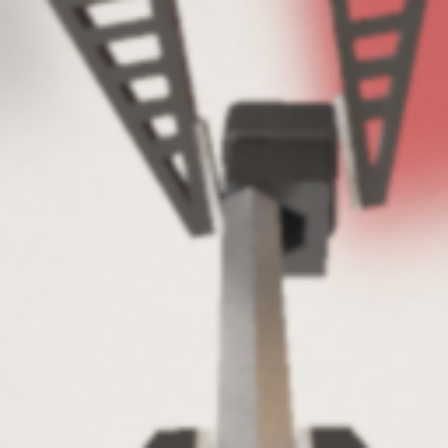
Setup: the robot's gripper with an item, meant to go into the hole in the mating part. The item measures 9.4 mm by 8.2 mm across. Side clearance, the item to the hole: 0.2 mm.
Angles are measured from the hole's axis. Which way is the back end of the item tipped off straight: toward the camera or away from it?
The back end is tipped toward the camera.

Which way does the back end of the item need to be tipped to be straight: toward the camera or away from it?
The back end needs to be tipped away from the camera.

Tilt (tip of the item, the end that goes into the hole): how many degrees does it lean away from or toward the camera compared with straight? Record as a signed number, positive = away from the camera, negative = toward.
8.0°

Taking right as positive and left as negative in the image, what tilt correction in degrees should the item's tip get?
3.2°

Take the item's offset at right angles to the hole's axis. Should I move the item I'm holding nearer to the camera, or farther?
I should move it farther.

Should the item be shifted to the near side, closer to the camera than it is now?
No

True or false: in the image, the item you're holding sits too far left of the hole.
True

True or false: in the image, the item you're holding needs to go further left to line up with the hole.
False
